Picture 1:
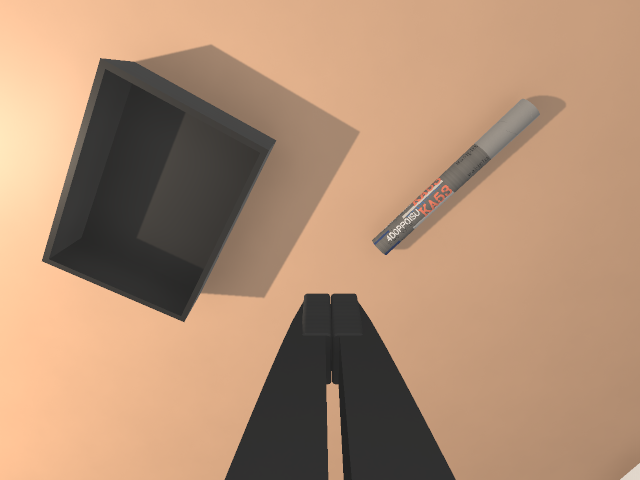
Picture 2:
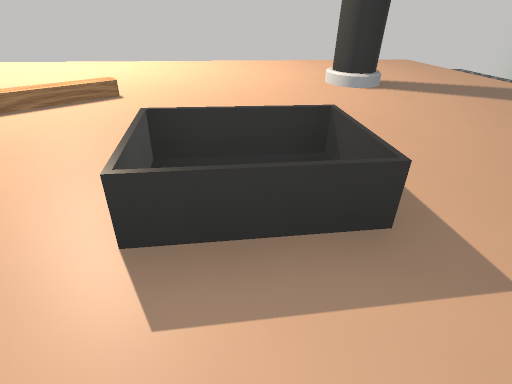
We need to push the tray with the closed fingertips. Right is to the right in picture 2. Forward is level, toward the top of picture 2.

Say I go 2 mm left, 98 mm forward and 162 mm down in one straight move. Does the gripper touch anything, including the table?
Yes.
